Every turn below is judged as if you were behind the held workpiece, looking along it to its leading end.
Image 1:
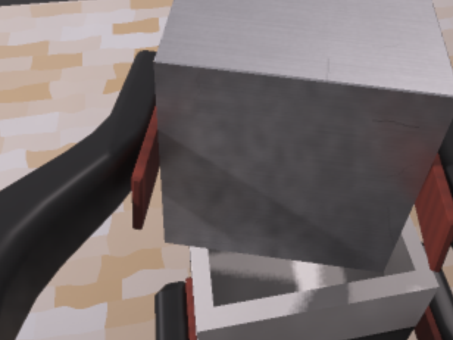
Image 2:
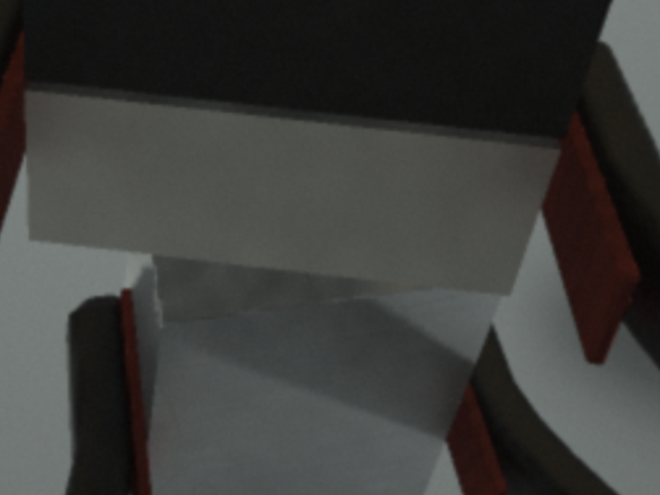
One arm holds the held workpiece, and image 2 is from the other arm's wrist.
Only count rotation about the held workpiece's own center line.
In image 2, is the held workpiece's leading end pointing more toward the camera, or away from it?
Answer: Toward
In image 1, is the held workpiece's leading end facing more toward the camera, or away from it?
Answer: Away
